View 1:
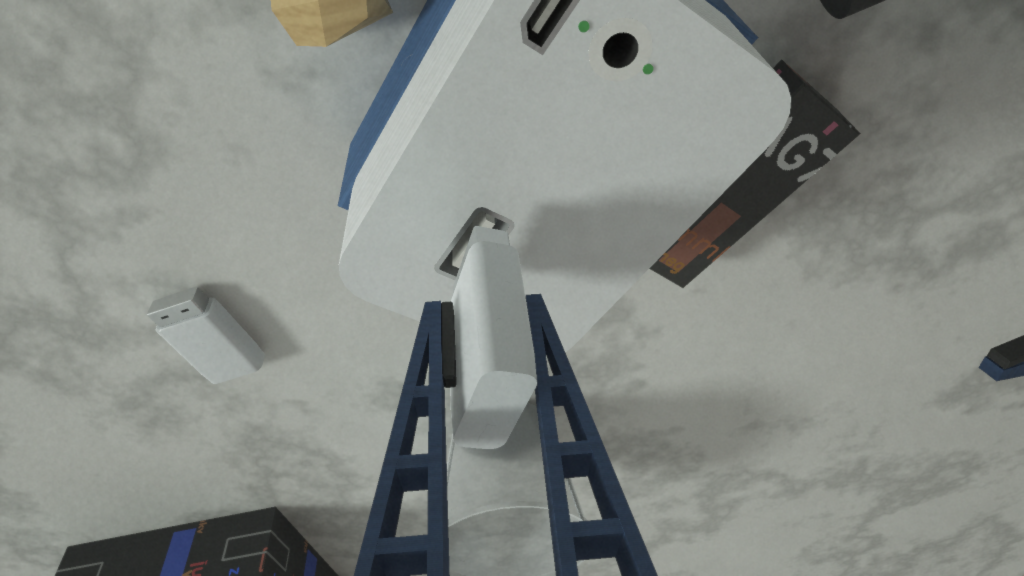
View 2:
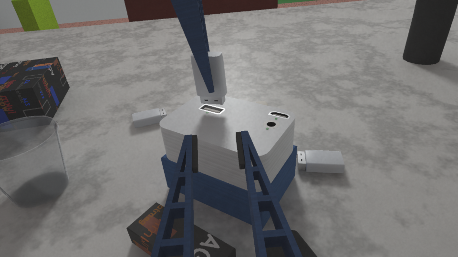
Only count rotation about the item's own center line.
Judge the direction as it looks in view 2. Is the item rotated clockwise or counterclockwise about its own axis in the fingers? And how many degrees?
clockwise, 19°
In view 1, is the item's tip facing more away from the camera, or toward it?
away
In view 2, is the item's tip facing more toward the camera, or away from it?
away
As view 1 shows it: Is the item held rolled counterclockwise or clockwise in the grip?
clockwise
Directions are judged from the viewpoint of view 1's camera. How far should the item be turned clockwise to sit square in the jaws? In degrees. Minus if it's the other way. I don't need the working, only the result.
-19
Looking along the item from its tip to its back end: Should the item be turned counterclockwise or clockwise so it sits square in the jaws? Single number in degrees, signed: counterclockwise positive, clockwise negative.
-19
